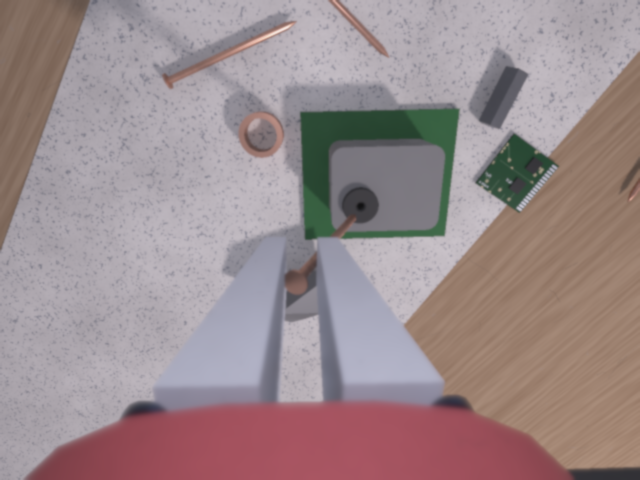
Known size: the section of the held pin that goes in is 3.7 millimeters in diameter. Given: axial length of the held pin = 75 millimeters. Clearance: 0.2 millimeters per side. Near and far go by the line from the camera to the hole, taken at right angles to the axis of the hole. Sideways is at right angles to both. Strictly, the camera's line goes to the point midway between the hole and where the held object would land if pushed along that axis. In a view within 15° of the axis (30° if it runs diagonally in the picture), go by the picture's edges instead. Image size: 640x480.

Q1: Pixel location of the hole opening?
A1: (360, 206)

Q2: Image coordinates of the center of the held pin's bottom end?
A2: (355, 214)

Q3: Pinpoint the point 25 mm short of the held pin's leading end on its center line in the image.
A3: (340, 231)

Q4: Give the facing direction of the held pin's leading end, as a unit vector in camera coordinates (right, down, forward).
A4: [0.34, -0.34, 0.88]

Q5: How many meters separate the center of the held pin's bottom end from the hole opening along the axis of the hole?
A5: 0.0101 m

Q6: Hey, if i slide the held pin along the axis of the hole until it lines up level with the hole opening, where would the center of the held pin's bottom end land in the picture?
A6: (353, 208)

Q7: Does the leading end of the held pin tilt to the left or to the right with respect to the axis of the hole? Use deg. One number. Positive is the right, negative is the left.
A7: 19

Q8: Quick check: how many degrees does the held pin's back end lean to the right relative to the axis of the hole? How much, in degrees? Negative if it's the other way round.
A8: -19

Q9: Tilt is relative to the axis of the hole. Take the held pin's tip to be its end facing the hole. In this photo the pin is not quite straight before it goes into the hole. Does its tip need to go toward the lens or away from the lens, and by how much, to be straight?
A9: Toward the lens, 9°
